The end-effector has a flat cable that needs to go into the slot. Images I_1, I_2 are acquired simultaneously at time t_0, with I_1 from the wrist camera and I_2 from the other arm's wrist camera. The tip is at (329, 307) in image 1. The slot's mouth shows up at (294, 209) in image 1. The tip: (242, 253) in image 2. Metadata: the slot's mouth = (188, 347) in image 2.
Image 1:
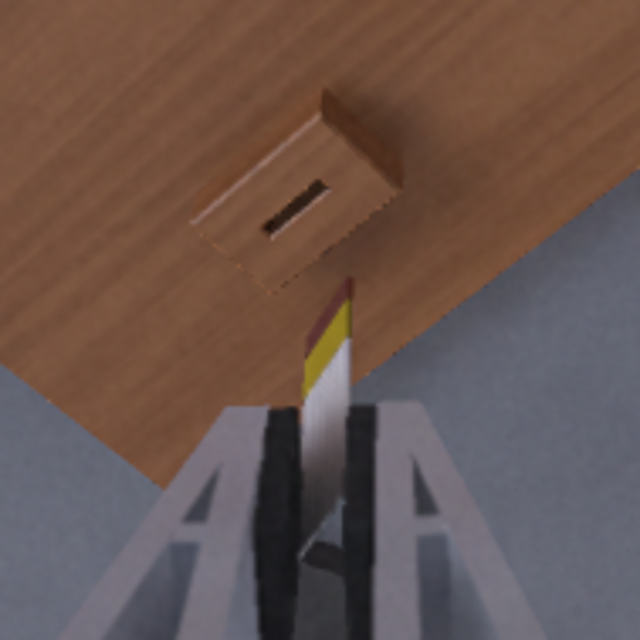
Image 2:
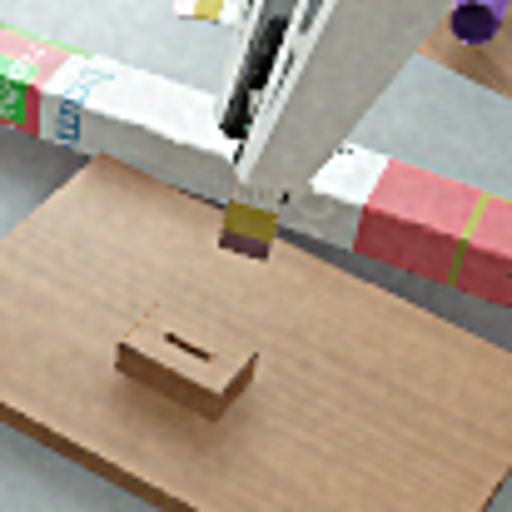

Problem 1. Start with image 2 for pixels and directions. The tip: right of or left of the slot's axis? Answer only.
Right

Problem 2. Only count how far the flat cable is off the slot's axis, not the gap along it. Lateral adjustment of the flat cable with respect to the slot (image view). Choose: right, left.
Left

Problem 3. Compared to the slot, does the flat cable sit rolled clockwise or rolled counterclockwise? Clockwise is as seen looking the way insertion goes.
Counterclockwise

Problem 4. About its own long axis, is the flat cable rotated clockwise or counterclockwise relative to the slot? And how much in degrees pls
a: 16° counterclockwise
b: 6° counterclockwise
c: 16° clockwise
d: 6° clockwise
a

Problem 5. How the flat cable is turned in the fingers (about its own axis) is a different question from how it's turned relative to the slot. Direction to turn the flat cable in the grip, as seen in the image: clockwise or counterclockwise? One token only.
counterclockwise

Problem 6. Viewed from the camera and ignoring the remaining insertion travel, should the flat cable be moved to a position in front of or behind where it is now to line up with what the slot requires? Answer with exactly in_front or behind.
behind

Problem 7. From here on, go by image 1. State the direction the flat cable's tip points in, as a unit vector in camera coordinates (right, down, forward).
[-0.03, -0.54, 0.84]

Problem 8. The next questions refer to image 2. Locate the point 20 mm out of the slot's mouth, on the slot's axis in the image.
(203, 257)

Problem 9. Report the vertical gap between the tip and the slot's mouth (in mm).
25 mm

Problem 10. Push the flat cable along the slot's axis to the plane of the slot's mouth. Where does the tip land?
(221, 367)

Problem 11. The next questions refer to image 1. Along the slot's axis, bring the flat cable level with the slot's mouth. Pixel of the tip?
(345, 174)

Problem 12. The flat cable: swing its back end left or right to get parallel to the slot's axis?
Left
